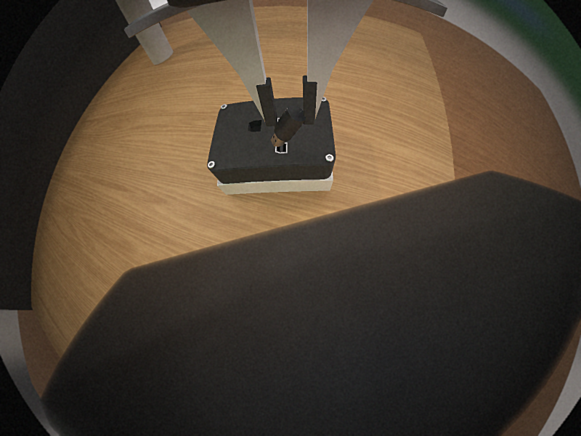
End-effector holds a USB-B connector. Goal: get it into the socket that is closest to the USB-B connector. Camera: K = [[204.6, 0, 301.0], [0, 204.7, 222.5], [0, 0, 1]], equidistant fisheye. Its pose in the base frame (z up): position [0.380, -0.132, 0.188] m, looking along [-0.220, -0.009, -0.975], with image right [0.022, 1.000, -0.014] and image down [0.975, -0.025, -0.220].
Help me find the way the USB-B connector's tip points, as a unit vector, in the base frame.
[0.00, -0.47, -0.88]
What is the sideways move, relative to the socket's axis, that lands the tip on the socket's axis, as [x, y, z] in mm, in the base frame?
[-3.0, 2.4, 0.0]
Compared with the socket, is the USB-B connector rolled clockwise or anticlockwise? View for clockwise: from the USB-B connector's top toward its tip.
Anticlockwise
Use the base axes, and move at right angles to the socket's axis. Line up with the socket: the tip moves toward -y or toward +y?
+y
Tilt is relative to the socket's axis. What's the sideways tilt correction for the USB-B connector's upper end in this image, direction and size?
Left, 27°
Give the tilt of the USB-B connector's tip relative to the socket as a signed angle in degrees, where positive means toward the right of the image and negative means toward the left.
-27°
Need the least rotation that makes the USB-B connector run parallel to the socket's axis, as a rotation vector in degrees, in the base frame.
[28, 0, 0]
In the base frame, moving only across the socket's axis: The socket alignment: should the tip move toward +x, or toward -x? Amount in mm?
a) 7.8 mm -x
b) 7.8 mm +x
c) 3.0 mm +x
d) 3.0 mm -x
d
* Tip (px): [276, 142]
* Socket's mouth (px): [281, 148]
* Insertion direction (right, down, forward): [0.01, 0.22, 0.98]
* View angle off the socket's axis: 34°
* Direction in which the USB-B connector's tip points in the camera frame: [-0.45, 0.20, 0.87]
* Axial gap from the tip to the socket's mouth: 12.5 mm
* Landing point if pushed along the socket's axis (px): [278, 151]
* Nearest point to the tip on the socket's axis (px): [279, 138]
